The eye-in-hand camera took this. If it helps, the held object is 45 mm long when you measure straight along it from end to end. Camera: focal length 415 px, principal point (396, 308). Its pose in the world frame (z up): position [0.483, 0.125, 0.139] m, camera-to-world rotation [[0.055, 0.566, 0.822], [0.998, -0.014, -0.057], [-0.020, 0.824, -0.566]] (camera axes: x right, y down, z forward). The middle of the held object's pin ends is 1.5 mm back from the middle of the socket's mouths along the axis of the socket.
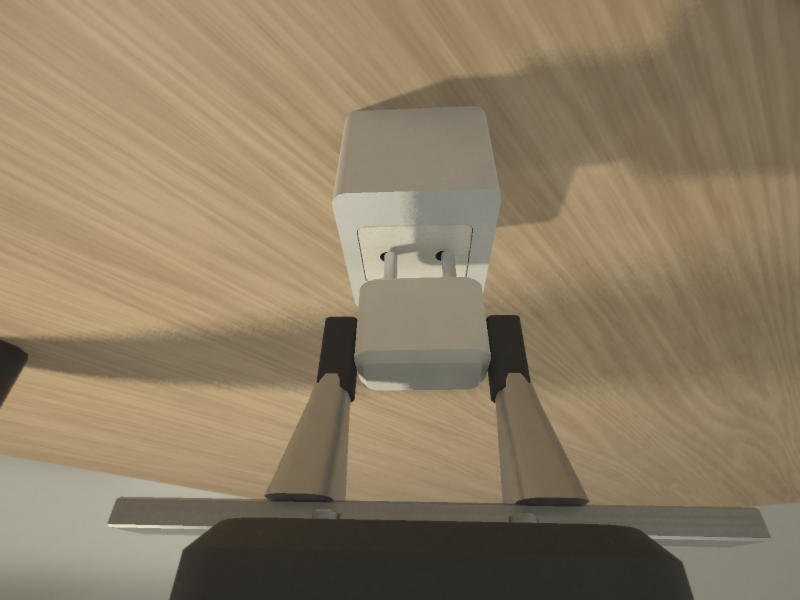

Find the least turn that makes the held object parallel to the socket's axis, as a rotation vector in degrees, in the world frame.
[0, 0, 0]

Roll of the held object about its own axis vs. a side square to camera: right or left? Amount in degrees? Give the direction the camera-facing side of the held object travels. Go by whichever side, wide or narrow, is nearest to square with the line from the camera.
0.4 degrees right

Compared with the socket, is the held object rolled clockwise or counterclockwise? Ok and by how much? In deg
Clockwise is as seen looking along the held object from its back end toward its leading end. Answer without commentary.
0.0 degrees

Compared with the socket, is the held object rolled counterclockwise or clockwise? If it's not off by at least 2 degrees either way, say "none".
none

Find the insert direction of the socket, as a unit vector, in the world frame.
[0.00, 0.00, -1.00]

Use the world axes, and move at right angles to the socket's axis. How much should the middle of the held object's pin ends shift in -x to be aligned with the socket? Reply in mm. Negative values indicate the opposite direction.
-2.8

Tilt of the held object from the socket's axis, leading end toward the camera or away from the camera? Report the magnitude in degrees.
0.0 degrees

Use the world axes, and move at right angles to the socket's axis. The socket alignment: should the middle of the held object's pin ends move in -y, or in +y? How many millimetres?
1.4 mm -y

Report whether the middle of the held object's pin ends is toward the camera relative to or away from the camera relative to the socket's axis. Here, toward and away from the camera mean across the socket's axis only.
Toward

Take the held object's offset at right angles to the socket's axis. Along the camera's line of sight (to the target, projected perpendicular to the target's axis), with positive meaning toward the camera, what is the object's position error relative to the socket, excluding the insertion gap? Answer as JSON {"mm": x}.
{"mm": 2.8}
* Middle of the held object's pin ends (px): (419, 254)
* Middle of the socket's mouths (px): (415, 256)
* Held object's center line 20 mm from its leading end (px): (420, 303)
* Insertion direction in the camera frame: [0.02, -0.82, 0.57]
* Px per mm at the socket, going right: 2.9
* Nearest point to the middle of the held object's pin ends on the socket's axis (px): (415, 259)
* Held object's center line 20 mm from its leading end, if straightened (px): (420, 303)
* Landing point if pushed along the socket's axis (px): (419, 250)
